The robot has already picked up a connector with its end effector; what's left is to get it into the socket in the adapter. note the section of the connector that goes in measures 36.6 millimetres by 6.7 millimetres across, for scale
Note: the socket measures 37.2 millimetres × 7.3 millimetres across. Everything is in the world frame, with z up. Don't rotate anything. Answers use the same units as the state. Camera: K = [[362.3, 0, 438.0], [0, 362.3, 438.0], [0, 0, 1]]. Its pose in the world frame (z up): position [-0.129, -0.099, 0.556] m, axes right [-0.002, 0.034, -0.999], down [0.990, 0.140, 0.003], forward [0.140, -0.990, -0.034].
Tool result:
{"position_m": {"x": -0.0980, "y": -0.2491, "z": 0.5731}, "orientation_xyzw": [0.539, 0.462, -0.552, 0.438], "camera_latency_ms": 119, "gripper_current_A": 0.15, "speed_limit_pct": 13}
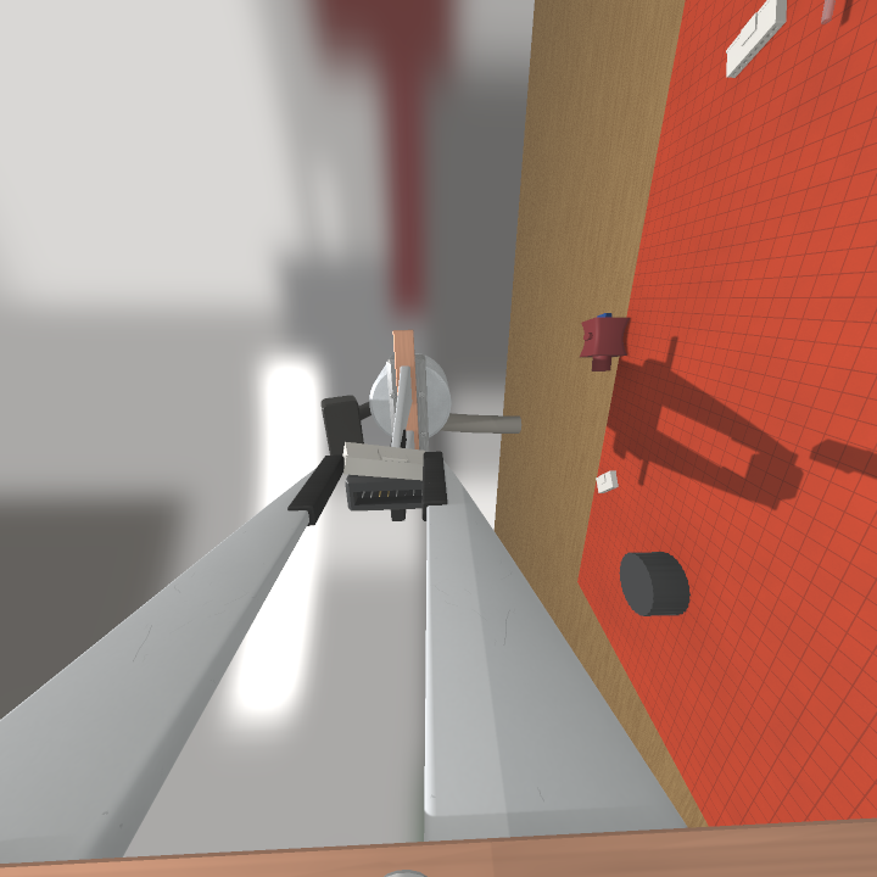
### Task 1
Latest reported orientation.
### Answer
[0.539, 0.462, -0.552, 0.438]

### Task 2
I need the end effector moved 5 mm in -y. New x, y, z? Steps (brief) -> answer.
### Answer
Now at {"x": -0.0980, "y": -0.2491, "z": 0.5731}
Move by {"x": 0.0000, "y": -0.0050, "z": 0.0000}
x: -0.0980 + 0.0000 = -0.0980
y: -0.2491 - 0.0050 = -0.2541
z: 0.5731 + 0.0000 = 0.5731
Answer: {"x": -0.0980, "y": -0.2541, "z": 0.5731}

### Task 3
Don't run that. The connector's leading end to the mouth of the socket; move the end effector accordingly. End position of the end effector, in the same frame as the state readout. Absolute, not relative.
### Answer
{"x": -0.0742, "y": -0.2589, "z": 0.5713}
